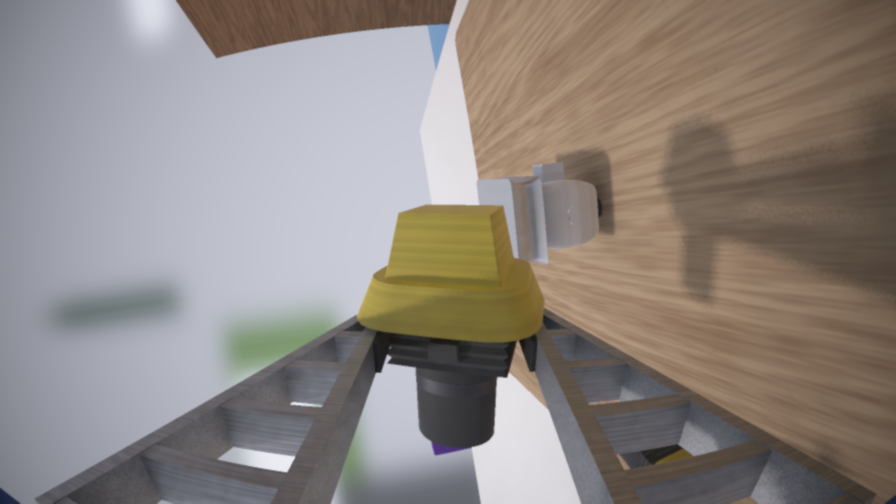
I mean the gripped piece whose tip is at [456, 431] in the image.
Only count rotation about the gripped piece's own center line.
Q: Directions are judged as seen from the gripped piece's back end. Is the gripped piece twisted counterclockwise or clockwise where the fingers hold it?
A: clockwise
